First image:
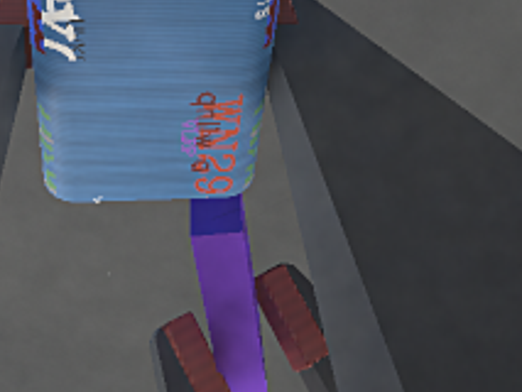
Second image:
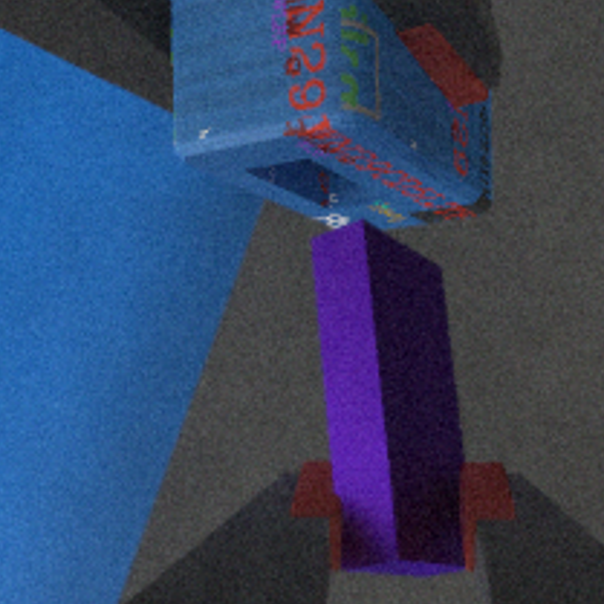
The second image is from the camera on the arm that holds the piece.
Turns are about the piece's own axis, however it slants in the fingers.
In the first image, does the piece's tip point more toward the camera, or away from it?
Toward
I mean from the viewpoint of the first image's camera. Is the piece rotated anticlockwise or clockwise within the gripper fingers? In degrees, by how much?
32° clockwise
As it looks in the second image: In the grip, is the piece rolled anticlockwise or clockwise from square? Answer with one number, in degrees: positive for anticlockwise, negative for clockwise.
32
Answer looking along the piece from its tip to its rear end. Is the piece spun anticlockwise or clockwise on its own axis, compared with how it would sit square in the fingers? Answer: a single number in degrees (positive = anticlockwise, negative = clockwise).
-32
